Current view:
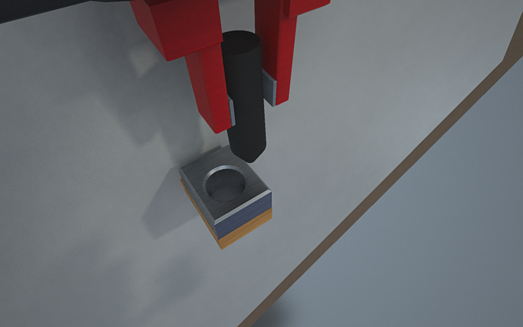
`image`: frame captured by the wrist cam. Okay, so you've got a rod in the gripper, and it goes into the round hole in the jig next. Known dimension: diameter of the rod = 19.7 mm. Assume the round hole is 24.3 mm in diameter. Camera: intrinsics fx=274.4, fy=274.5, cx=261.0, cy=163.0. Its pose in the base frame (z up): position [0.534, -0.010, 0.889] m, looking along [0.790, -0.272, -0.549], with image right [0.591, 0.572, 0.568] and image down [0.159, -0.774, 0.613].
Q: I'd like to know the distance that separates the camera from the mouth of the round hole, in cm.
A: 16.6 cm

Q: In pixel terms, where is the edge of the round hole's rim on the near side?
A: x=226, y=199

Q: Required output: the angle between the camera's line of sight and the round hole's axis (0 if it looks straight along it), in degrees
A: 38

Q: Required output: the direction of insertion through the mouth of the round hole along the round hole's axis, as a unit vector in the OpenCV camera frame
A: [0.02, 0.66, 0.75]

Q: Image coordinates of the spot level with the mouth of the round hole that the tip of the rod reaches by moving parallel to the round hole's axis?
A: x=251, y=173

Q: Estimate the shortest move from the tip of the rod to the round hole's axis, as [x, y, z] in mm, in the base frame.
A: [-11.5, -11.6, -3.5]

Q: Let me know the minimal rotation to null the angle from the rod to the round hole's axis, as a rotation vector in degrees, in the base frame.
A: [0, 0, -2]

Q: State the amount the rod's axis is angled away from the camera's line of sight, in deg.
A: 41

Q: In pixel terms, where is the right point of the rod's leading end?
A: x=255, y=158

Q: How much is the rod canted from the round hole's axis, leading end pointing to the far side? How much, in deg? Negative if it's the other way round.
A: +1

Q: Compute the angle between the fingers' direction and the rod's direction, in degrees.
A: 6

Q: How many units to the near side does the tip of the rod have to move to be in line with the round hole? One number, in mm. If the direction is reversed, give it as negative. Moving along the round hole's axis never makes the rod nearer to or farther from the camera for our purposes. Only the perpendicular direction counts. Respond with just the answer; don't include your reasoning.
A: +4

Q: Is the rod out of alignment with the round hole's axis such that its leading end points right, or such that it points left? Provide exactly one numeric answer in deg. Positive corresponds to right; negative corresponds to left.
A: +2

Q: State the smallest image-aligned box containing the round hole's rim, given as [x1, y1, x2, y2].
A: [205, 167, 245, 199]

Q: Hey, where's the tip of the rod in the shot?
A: x=250, y=158

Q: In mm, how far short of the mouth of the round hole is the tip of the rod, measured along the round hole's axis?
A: 14 mm

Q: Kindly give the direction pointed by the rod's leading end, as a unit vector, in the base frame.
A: [0.74, -0.67, 0.00]

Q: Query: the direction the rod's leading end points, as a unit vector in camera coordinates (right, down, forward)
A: [0.06, 0.64, 0.77]

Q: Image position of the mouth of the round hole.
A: x=225, y=182

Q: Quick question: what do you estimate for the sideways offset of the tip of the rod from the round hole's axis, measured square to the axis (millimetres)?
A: 17

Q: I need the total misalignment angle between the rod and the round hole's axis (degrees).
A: 2
